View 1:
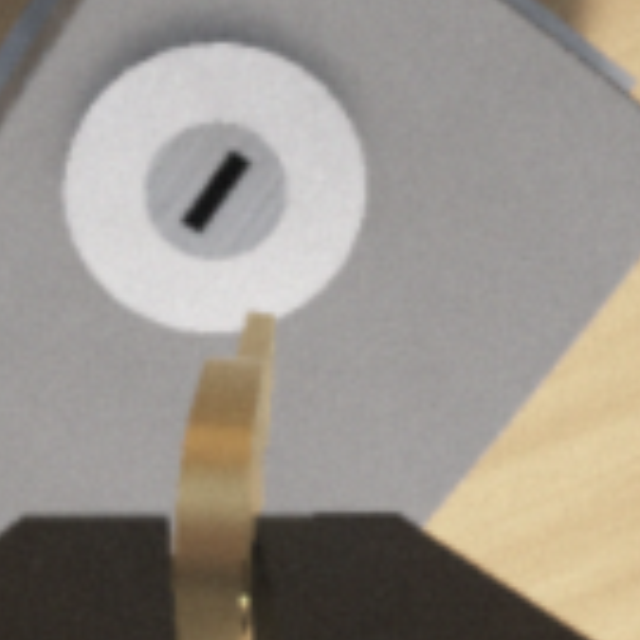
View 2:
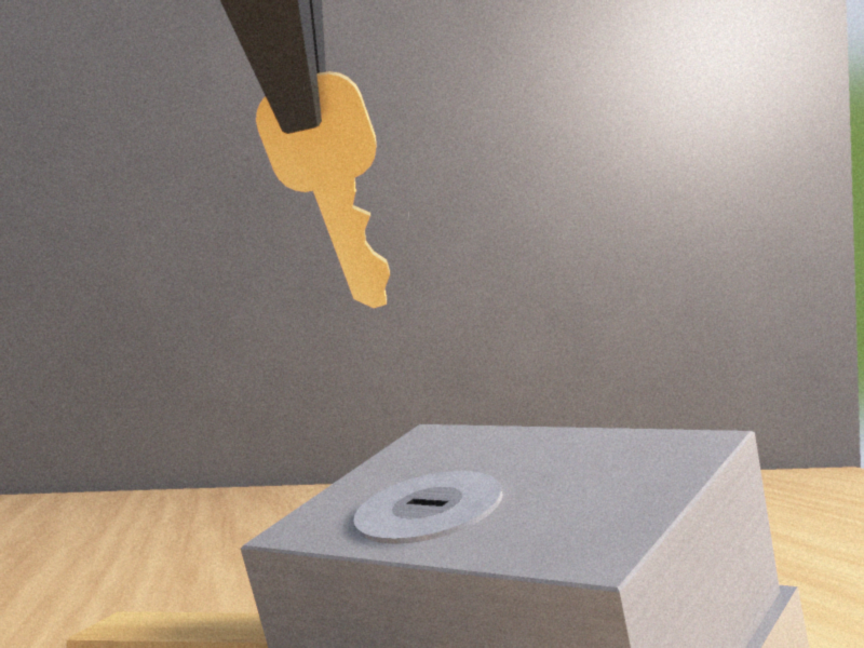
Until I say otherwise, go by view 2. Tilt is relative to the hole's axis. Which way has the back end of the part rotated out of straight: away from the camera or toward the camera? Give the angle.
Toward the camera, 7°
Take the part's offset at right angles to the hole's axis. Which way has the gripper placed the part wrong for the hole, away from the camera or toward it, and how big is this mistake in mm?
Away from the camera, 1.0 mm.
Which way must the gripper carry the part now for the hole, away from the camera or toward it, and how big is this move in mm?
Toward the camera, 1.0 mm.
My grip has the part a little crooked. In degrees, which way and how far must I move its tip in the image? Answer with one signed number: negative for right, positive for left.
6°
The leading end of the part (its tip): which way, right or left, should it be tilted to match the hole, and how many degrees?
Left, 6°
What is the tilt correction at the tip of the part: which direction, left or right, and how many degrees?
Left, 6°
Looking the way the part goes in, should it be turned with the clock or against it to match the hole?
With it
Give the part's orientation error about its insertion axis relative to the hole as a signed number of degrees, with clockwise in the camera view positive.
-33°
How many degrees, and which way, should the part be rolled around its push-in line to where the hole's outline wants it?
33° clockwise.
